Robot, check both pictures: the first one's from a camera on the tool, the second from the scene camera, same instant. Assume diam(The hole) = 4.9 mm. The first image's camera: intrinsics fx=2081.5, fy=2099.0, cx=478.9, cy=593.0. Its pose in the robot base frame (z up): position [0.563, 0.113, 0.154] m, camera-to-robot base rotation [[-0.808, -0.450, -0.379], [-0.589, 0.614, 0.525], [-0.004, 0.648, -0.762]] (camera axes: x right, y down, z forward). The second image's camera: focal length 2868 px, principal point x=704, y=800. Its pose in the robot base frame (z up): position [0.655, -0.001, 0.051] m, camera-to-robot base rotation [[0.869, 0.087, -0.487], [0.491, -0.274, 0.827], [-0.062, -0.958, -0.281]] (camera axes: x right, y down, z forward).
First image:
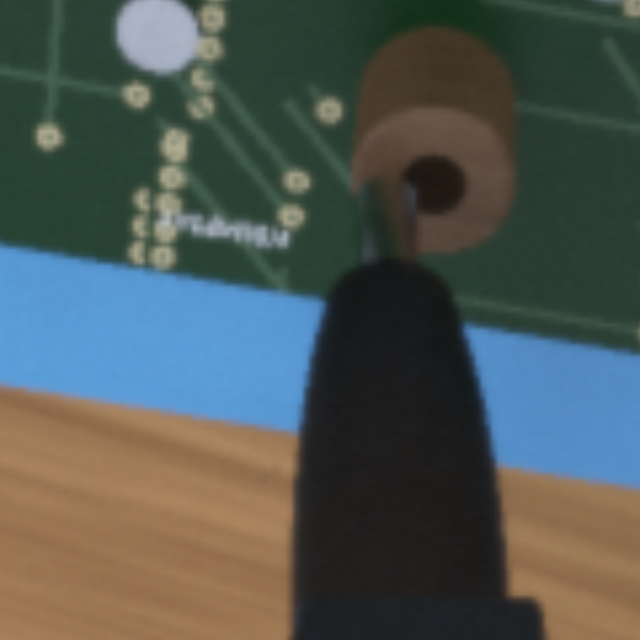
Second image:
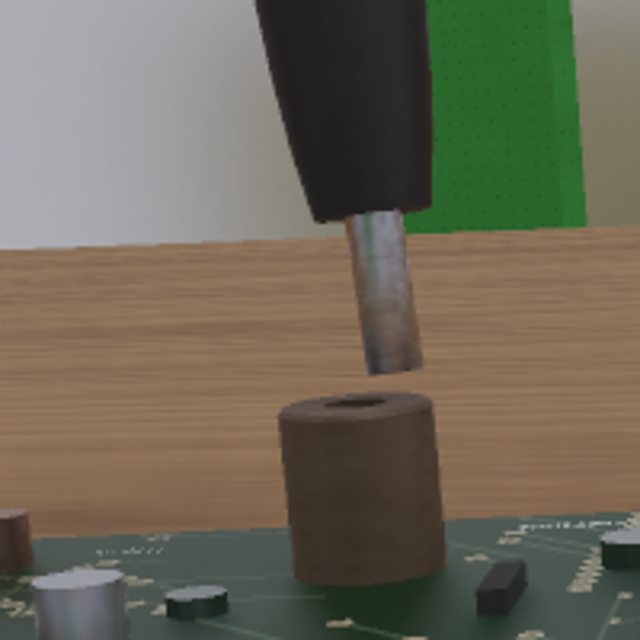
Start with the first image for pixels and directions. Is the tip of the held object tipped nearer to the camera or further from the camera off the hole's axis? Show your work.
Tip at x=385, y=198
30 mm back along its center line: x=397, y=504
If it were straight, that would be at x=367, y=450
The difference has a component of 56.0 px further from the camera
At about 13.09 px/mm, that's 56.0 / 13.09 = 4.3 mm
Its back end leans asin(4.3 / 30) = 8° that way, so its tip points nearer to the camera
Answer: nearer
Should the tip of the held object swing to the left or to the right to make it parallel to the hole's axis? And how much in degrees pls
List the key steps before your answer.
Tip at x=385, y=198
30 mm back along its center line: x=397, y=504
If it were straight, that would be at x=367, y=450
The difference has a component of 32.8 px to the right
At about 16.33 px/mm, that's 32.8 / 16.33 = 2.0 mm
Its back end leans asin(2.0 / 30) = 4° that way, so its tip points to the left
Answer: 4 degrees right
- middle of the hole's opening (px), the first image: x=433, y=185
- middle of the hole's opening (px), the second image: x=355, y=403
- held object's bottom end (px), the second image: x=396, y=372
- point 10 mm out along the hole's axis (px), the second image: x=342, y=271
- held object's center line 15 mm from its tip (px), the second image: x=366, y=174
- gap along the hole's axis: 2.1 mm
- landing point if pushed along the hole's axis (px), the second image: x=398, y=400
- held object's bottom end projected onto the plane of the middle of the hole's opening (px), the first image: x=386, y=183
